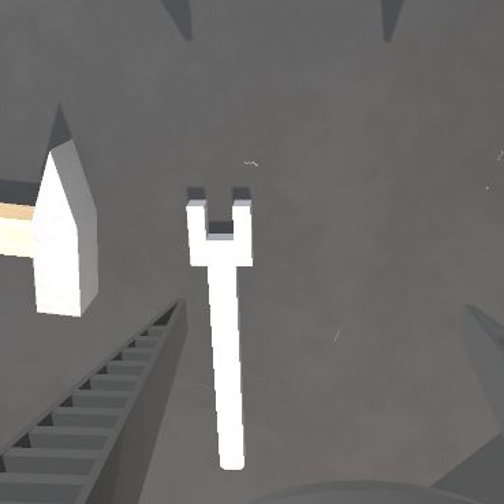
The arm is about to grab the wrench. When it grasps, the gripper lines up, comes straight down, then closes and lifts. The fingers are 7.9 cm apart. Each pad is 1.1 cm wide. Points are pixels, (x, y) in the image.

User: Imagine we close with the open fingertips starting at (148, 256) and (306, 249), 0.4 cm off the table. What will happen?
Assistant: It's held firmly, and lifts cleanly.
